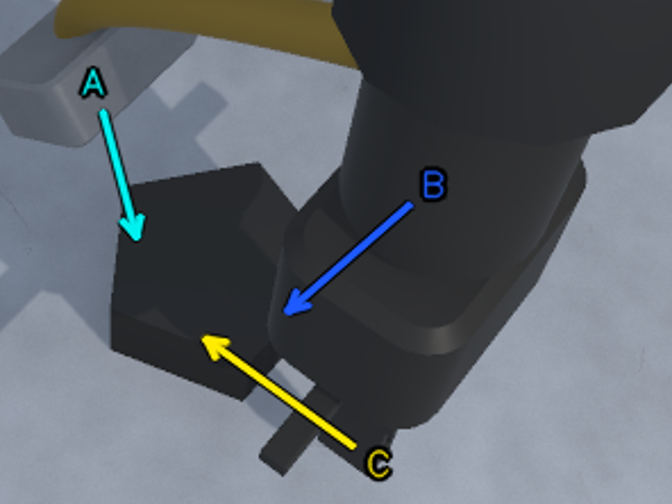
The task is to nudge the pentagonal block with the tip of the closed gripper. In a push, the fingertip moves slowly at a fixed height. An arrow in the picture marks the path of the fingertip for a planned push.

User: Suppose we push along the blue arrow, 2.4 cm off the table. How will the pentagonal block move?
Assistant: It slides, and turns clockwise by about 30° (seen from above).
